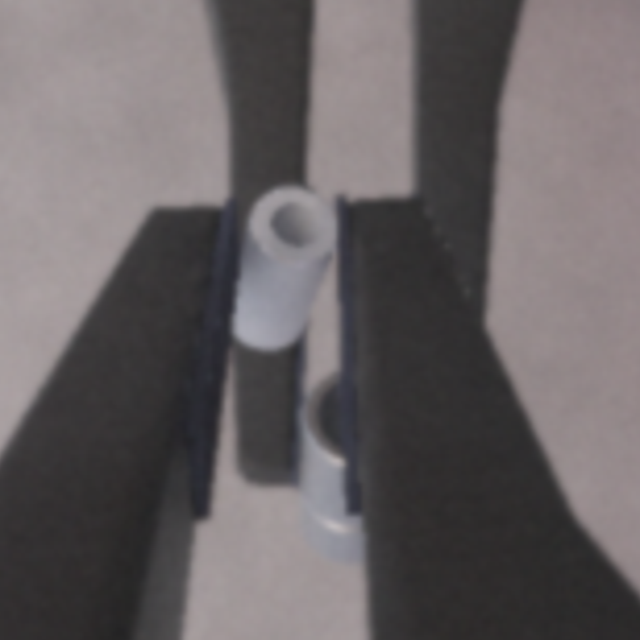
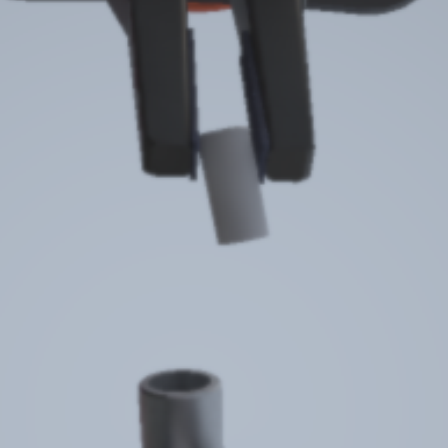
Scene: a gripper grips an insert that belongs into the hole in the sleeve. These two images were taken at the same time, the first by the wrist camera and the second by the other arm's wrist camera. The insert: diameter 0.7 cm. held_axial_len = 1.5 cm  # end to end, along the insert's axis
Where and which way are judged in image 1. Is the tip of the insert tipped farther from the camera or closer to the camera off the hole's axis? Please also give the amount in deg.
6° farther
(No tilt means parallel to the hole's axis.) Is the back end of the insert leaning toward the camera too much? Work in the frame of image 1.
Yes
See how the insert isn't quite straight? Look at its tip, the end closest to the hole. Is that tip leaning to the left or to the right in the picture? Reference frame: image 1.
Left
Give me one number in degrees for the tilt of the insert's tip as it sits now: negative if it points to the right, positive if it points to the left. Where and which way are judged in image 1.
+10°
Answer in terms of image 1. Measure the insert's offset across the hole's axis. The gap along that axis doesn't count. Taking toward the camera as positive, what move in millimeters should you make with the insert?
-1 mm
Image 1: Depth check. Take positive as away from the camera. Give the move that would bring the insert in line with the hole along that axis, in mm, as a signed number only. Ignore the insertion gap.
+1
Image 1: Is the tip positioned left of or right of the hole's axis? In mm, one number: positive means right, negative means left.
-9
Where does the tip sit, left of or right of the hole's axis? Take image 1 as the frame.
Left
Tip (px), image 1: (265, 312)
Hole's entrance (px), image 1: (361, 415)
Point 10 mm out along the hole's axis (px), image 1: (367, 360)
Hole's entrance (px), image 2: (179, 381)
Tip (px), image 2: (243, 240)
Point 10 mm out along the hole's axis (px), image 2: (176, 310)
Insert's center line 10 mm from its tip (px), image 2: (229, 166)
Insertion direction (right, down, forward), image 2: [0.03, 0.93, 0.36]
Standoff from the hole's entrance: 19 mm
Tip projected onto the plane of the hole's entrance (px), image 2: (245, 376)
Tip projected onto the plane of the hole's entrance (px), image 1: (266, 422)
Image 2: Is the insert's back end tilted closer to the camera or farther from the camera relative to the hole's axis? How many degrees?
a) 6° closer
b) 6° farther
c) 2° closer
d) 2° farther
b
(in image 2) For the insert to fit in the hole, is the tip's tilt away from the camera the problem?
No
